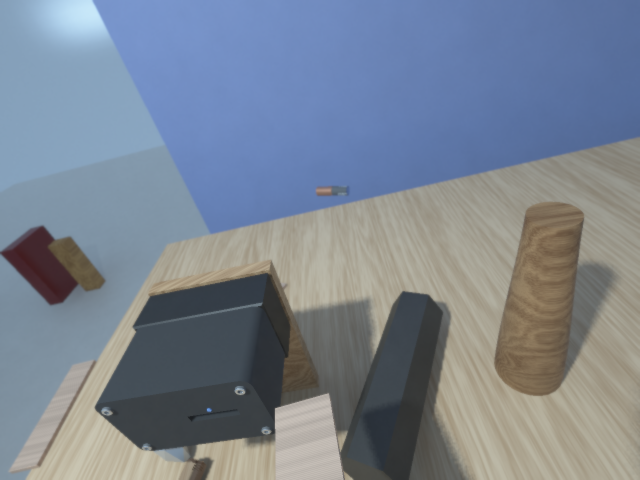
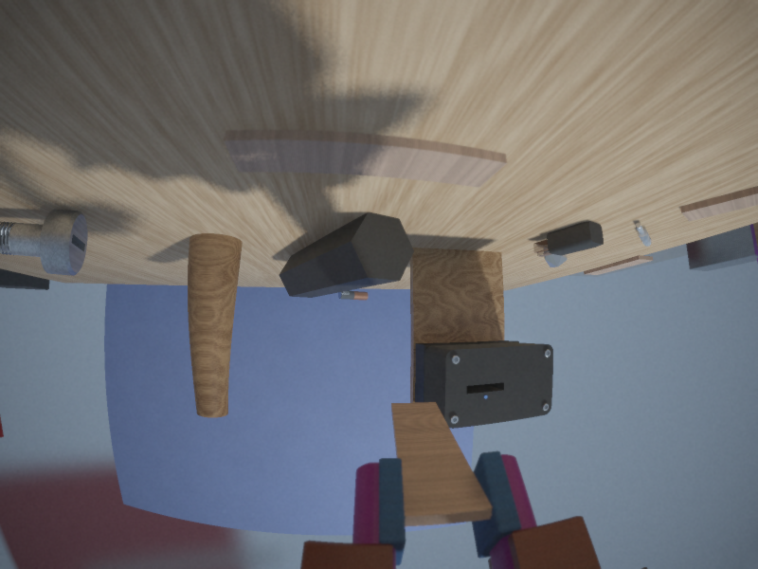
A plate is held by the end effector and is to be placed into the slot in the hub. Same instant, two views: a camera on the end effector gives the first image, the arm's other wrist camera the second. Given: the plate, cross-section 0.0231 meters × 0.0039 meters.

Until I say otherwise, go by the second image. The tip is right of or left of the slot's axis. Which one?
left
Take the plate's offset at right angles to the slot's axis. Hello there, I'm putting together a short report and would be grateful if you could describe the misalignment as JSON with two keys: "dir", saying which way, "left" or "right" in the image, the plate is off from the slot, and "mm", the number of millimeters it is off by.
{"dir": "left", "mm": 43.5}
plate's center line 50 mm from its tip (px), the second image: (426, 447)
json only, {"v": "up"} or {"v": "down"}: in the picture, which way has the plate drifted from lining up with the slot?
{"v": "down"}
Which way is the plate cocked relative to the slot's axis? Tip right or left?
right
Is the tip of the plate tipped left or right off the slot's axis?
right
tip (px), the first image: (303, 403)
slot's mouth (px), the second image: (485, 388)
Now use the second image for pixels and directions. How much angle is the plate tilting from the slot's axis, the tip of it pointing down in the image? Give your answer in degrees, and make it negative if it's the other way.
-5.4
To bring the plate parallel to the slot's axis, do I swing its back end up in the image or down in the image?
up
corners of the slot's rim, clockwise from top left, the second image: (466, 385), (504, 382), (503, 390), (466, 393)
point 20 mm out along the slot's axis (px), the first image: (201, 464)
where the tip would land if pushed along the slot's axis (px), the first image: (303, 394)
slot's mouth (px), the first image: (213, 415)
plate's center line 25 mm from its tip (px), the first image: (308, 466)
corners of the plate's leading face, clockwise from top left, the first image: (275, 408), (328, 392), (331, 398), (278, 413)
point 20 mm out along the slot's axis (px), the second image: (502, 394)
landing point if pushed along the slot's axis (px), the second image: (411, 404)
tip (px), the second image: (413, 406)
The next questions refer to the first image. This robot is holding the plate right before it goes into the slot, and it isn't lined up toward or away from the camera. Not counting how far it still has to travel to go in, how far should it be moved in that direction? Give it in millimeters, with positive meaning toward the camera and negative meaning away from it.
-23.2 mm
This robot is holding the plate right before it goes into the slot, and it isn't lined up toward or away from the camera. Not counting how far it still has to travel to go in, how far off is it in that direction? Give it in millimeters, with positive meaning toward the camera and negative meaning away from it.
+23.2 mm
